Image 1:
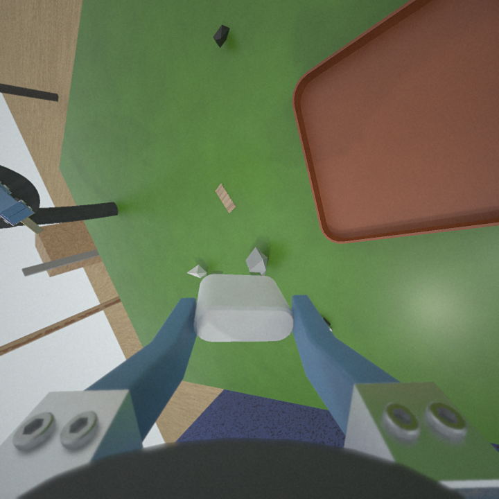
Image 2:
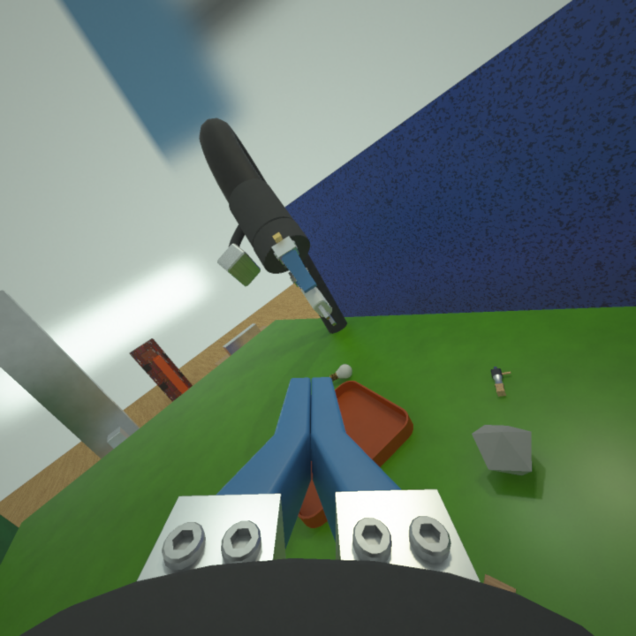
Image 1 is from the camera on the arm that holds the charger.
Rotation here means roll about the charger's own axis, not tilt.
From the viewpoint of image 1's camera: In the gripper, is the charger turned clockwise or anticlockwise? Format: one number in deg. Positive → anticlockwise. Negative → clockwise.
-7
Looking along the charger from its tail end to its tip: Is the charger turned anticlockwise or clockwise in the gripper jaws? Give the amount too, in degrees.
7° clockwise
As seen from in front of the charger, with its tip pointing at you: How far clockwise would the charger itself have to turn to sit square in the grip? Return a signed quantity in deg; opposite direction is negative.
7
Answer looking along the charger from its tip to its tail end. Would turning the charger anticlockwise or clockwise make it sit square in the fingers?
clockwise
